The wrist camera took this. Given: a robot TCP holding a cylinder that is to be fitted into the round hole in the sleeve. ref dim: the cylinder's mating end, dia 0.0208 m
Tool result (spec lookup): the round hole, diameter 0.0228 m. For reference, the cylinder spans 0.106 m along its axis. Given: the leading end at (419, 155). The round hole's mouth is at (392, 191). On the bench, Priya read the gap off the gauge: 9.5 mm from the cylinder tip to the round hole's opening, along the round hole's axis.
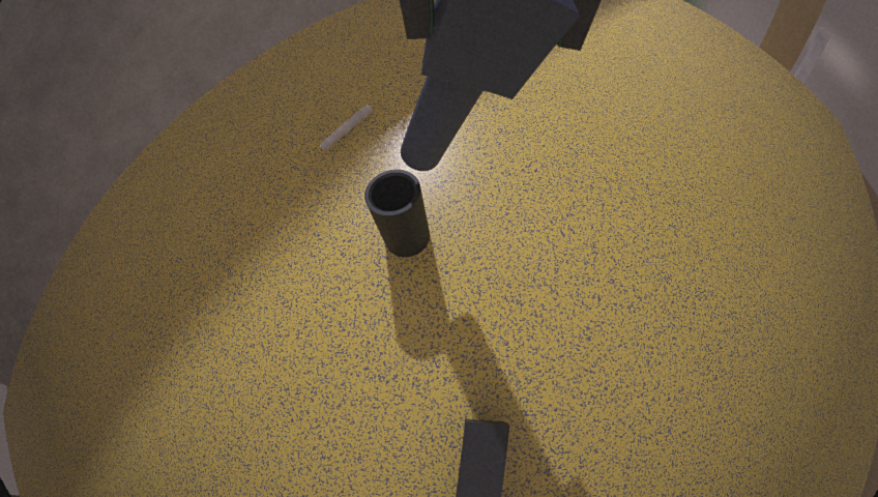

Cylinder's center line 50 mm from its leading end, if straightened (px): (405, 70)
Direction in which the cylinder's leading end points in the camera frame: [-0.29, 0.26, 0.92]
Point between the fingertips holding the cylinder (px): (493, 27)
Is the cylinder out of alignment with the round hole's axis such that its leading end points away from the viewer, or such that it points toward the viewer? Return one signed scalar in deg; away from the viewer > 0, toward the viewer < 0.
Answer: +18
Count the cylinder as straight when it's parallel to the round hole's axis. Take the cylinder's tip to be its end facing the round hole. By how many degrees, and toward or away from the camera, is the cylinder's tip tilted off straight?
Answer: 18 degrees, away from the camera.
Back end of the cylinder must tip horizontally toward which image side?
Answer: Left
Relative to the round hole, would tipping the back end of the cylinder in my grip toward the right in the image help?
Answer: No
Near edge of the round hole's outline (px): (395, 208)
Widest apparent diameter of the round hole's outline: 44 px
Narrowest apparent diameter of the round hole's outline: 34 px
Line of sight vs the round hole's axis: 39 deg
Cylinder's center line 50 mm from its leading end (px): (450, 91)
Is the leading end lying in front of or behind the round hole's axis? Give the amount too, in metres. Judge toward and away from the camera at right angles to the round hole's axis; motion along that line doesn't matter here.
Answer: Behind, 0.0110 m
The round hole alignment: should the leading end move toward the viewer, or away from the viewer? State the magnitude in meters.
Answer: Toward, 0.0110 m
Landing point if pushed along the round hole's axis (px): (421, 167)
